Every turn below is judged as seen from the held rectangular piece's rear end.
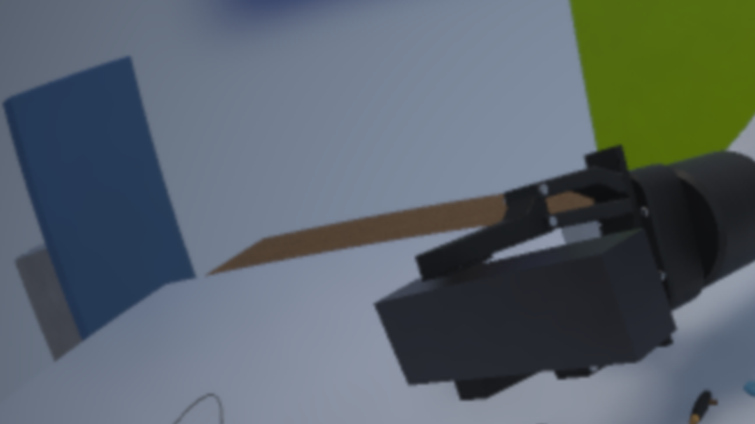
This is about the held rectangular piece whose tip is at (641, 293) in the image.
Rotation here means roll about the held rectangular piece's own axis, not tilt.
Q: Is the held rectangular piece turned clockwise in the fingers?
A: Yes
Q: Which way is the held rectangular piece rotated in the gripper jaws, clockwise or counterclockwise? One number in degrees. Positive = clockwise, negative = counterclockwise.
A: 6.1
